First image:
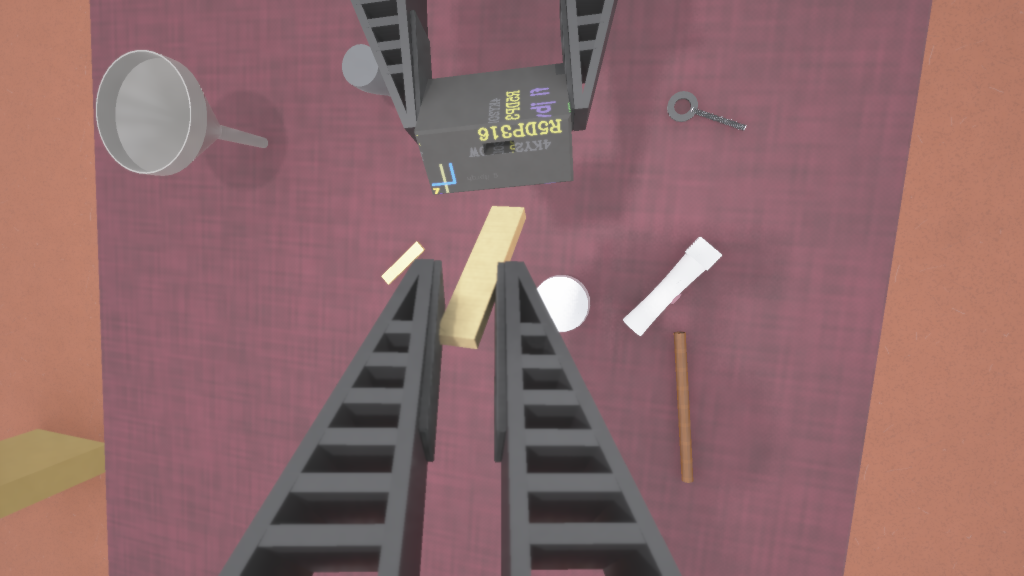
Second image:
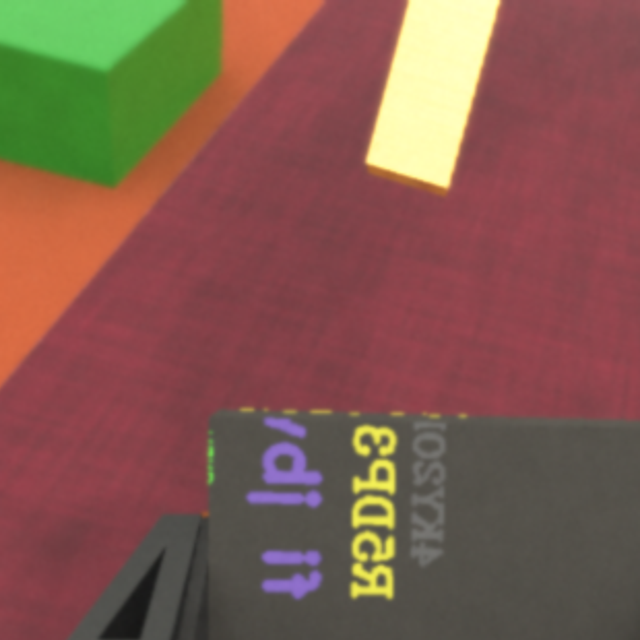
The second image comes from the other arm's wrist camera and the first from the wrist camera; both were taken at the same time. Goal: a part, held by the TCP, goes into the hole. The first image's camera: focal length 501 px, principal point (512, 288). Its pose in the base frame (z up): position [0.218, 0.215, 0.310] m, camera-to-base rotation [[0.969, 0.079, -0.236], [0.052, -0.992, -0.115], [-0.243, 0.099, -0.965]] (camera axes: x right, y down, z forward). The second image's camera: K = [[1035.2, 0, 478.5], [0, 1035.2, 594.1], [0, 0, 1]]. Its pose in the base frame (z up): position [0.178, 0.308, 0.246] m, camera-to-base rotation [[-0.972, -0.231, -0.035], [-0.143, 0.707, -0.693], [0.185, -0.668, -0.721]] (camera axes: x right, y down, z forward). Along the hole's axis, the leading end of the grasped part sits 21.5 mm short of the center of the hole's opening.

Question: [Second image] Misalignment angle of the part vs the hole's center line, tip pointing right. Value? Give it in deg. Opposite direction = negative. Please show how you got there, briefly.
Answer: Tip at (406, 180)
10 mm back along its center line: (437, 68)
If it were straight, that would be at (409, 64)
The difference has a component of 28.3 px right
At about 11.3 px/mm, that's 28.3 / 11.3 = 2.5 mm
Its tail end leans asin(2.5 / 10) = 14° that way, so its tip points left
Answer: -14
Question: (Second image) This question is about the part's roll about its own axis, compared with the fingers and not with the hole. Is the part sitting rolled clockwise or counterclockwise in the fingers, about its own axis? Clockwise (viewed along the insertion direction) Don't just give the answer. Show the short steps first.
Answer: Across its tip, its midline runs from (367, 167) to (446, 192)
Square in the fingers, that would run from (369, 171) to (445, 189)
So it's rolled about 13° counterclockwise
Answer: counterclockwise
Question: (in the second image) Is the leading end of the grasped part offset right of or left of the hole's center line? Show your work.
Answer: Tip at (406, 180), hole at (427, 420)
Gap along the axis ≈ 21.5 mm
Pushed straight in, it lands at (402, 422)
Its miss has a component of 24.7 px left
Scale that way ≈ 11.16 px/mm
Offset = 24.7 / 11.16 = 2.2 mm
Answer: left
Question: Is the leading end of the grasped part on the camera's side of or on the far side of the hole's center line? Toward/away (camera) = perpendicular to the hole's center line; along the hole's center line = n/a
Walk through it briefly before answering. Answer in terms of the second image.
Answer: The second image: tip at (406, 180), hole at (427, 420)
The first image: tip at (509, 211), hole at (499, 147)
Let g be the gap along the axis, d the offset away from the second image's camera, and s the offset to the right in the second image
s ≈ -2.2 mm
In the second image it looks 21.2 mm out along the axis: 1.0 g - 0.09 d = 21.2
In the first image it looks 13.3 mm out along the axis: 0.53 g + 0.83 d + 0.19 s = 13.3
Solving: g = 21.5 mm, d = 2.8 mm
Answer: far side
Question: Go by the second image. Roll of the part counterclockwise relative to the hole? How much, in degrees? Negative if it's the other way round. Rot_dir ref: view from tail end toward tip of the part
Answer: 2
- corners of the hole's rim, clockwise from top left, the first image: (482, 143), (514, 140), (515, 152), (484, 155)
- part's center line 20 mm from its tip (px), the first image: (482, 278)
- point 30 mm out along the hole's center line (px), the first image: (495, 228)
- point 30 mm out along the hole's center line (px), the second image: (434, 68)
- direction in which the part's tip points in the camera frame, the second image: [-0.27, 0.96, 0.07]
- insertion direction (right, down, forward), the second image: [-0.02, 1.00, 0.08]
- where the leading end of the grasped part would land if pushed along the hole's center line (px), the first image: (510, 156)
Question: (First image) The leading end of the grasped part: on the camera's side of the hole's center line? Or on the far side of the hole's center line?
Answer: far side
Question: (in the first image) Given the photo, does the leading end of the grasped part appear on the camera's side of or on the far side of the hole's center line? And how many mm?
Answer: 2.4 mm to the far side
